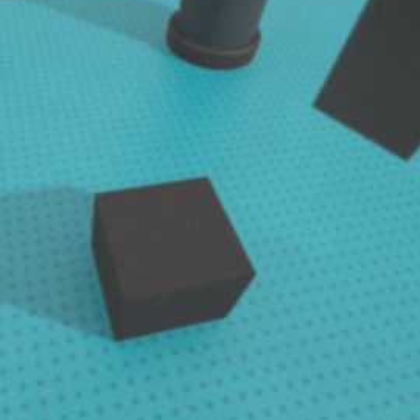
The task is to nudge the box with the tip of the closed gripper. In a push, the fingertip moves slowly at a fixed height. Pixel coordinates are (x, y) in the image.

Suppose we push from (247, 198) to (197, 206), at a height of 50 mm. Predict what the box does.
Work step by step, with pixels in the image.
In the image, it goes mostly left.
The center of mass is at (162, 257). Projected to the push's height, it's at (169, 235).
The push's line passes above the center of mass.
Pushing left, above the center of mass, turns it counterclockwise.
Answer: It slides, and turns counterclockwise by about 20° (seen from above).
